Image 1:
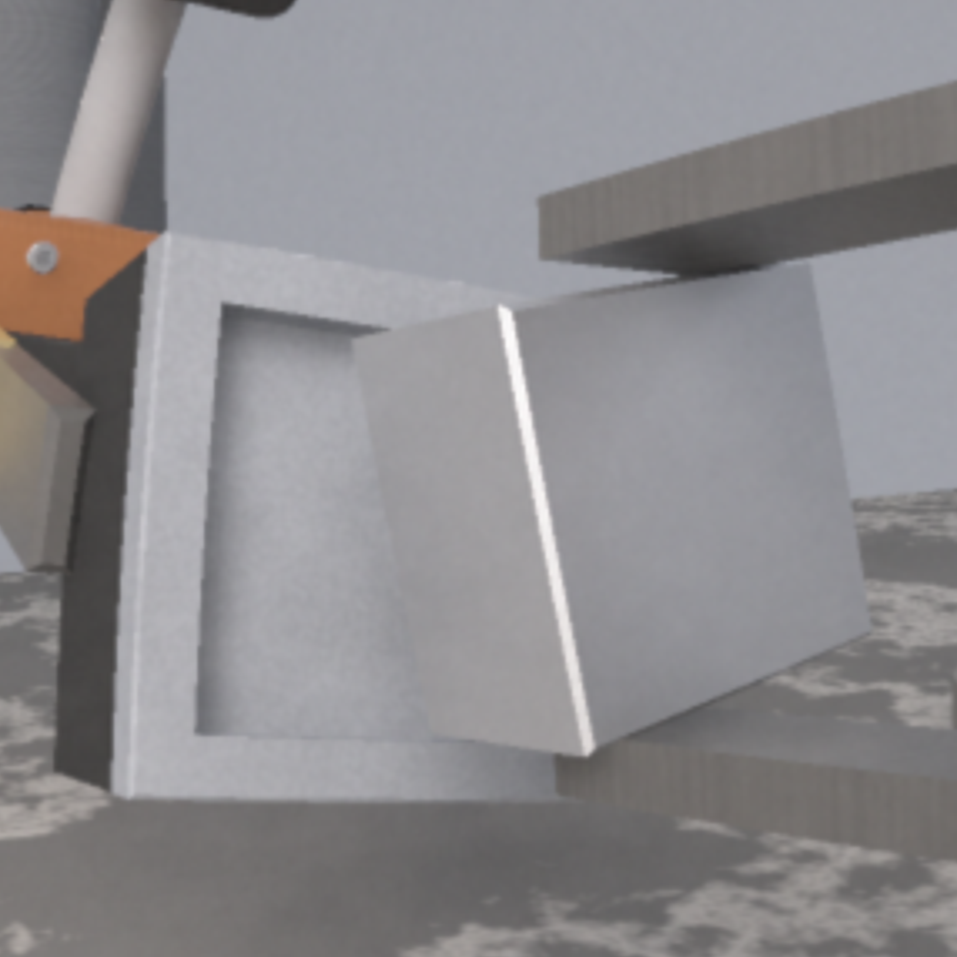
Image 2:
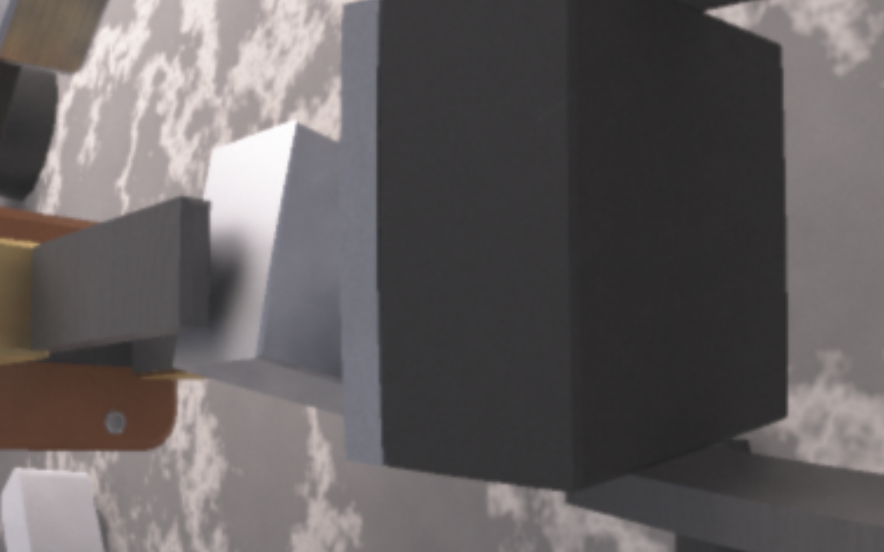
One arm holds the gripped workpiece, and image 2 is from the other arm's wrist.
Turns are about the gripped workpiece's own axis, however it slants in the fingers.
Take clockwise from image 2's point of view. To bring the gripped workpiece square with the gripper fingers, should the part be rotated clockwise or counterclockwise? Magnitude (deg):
11° counterclockwise
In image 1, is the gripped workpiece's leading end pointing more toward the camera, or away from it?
Away
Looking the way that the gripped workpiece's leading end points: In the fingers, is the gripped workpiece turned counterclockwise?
Yes
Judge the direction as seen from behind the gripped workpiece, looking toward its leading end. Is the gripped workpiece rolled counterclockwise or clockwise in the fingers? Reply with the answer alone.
Counterclockwise
